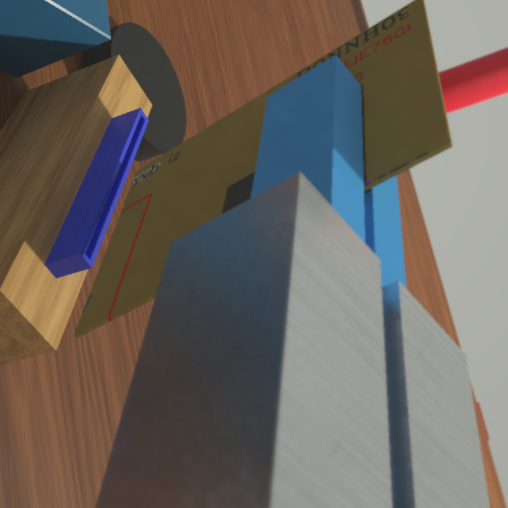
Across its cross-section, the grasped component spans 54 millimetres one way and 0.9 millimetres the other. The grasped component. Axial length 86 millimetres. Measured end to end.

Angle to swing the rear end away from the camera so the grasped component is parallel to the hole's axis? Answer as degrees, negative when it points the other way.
6
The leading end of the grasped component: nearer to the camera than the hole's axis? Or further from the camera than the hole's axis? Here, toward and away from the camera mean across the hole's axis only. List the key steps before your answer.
Leading end at (109, 244), hole at (119, 178)
Gap along the axis ≈ 3.0 mm
Pushed straight in, it lands at (99, 247)
Its miss has a component of 38.8 px nearer to the camera
Scale that way ≈ 2.23 px/mm
Offset = 38.8 / 2.23 = 17.4 mm
Answer: Nearer
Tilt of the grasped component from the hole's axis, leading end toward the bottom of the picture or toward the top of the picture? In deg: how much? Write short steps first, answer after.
Leading end at (109, 244)
50 mm back along its center line: (281, 146)
If it were straight, that would be at (307, 184)
The difference has a component of 44.4 px toward the top of the picture
At about 4.84 px/mm, that's 44.4 / 4.84 = 9.2 mm
Its rear end leans asin(9.2 / 50) = 11° that way, so its leading end points toward the bottom of the picture
Answer: Down, 11°
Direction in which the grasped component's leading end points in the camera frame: [-0.78, 0.47, 0.40]
